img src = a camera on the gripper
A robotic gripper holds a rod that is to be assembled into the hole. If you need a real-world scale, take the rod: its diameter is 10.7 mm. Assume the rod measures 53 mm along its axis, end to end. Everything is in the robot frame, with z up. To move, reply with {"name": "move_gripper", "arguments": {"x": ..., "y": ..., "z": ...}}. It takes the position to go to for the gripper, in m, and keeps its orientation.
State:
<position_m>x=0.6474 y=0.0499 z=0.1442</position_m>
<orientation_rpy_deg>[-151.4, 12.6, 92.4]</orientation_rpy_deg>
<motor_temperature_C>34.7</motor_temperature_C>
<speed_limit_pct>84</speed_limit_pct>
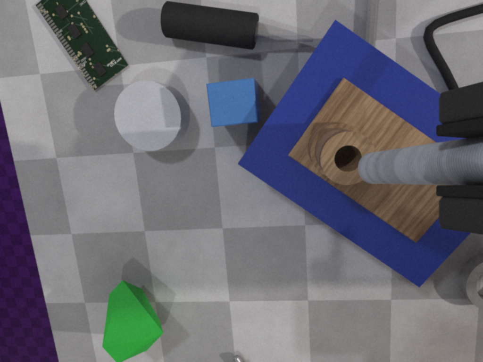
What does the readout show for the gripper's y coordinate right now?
0.0499 m
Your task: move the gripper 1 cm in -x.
{"name": "move_gripper", "arguments": {"x": 0.6374, "y": 0.0499, "z": 0.1442}}
